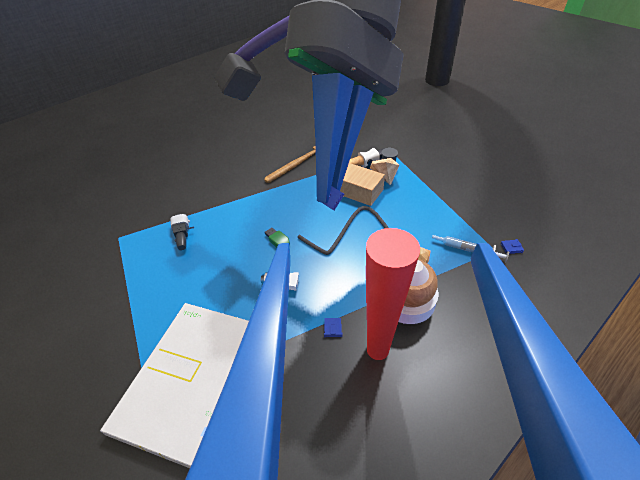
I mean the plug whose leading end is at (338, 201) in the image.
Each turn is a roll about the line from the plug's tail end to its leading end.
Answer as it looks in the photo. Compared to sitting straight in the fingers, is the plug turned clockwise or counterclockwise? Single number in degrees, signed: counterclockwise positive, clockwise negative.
-12
